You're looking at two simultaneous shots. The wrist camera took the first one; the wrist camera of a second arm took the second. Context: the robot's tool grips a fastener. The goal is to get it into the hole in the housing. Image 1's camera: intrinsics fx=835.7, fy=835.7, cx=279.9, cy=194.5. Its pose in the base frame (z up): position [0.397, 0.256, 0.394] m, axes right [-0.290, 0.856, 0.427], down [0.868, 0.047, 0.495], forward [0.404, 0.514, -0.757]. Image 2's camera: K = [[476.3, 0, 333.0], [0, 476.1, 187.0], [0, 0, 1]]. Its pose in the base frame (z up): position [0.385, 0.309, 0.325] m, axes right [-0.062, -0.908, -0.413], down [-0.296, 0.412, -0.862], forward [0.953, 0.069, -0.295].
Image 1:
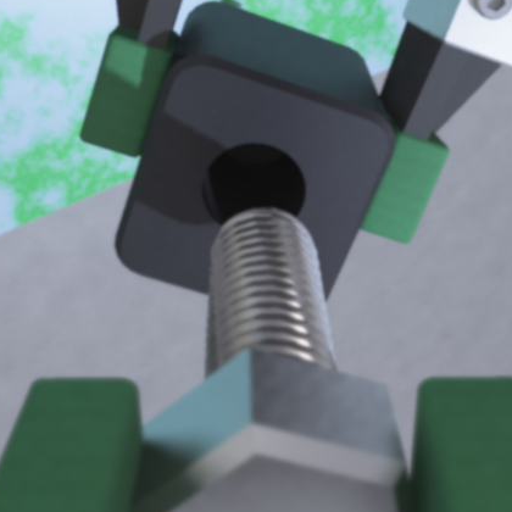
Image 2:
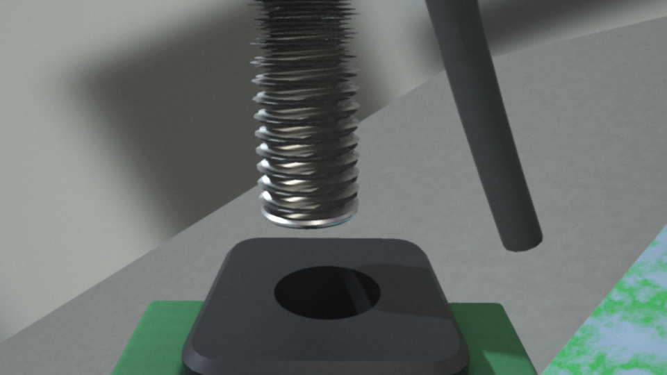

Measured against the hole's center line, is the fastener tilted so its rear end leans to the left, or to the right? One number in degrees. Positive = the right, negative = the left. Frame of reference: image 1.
1
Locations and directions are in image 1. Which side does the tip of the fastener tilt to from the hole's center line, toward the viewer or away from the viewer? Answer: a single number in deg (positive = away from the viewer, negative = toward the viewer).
0
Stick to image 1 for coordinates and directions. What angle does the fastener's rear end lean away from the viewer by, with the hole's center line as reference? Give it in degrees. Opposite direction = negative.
0
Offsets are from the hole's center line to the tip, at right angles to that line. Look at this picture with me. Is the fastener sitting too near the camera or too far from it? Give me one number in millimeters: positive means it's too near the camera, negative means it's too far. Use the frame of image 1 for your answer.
-4.7 mm
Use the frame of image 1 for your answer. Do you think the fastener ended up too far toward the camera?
No
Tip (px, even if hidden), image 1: x=263, y=252
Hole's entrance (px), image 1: x=254, y=191
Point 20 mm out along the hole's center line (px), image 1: x=253, y=251
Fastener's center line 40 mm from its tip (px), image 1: x=274, y=431
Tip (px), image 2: x=309, y=211
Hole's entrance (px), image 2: x=327, y=290
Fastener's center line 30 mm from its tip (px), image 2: x=304, y=10
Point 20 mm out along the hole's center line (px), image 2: x=328, y=167
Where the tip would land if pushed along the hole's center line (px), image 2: x=309, y=277
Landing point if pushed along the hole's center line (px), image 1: x=263, y=217
